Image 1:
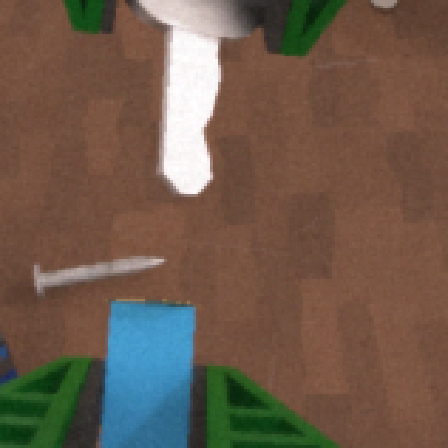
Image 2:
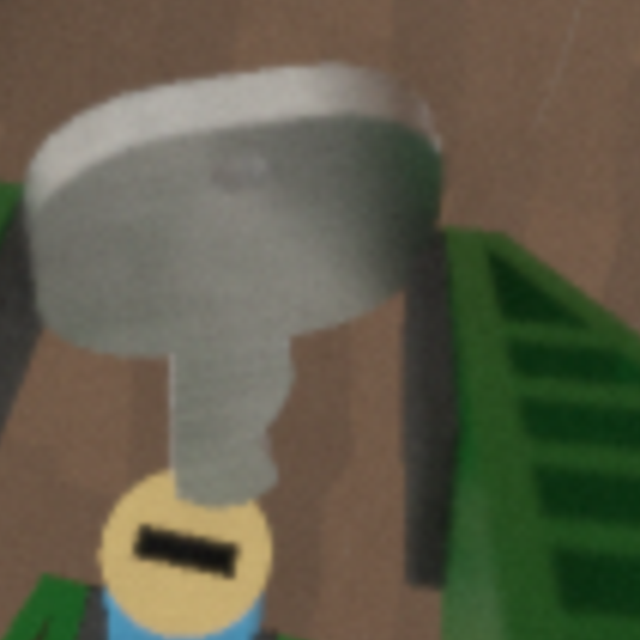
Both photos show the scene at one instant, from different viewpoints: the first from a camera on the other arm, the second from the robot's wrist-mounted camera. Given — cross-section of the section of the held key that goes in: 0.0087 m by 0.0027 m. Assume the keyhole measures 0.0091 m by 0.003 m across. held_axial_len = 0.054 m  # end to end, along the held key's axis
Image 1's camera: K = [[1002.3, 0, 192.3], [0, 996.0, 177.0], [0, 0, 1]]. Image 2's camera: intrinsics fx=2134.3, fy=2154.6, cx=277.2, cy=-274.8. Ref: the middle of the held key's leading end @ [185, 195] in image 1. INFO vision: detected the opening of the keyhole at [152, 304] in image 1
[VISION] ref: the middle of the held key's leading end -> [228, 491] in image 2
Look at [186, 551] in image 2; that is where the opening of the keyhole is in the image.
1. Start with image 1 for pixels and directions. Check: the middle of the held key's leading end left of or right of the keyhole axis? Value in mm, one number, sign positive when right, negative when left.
4.0
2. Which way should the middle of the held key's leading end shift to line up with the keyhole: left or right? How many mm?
4.0 mm left
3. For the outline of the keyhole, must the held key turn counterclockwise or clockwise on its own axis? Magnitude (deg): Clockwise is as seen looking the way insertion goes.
22° clockwise
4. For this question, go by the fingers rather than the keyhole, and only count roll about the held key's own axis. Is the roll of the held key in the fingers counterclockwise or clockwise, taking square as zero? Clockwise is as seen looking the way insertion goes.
Counterclockwise
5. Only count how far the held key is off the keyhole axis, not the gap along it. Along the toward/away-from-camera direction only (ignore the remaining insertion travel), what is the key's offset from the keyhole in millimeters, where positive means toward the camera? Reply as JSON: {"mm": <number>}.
{"mm": 1.8}
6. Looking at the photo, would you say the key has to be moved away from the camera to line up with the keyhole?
Yes
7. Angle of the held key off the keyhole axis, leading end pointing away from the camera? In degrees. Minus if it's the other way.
0
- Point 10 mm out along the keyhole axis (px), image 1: [156, 241]
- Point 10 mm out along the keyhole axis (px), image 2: [185, 500]
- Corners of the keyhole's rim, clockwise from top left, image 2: [139, 523], [241, 545], [233, 579], [130, 557]
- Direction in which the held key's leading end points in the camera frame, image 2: [-0.03, 0.70, 0.72]
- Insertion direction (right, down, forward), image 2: [-0.03, 0.70, 0.72]
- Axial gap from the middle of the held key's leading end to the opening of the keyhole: 17.3 mm
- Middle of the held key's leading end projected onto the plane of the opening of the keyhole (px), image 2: [226, 581]
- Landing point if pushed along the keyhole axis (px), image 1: [178, 305]
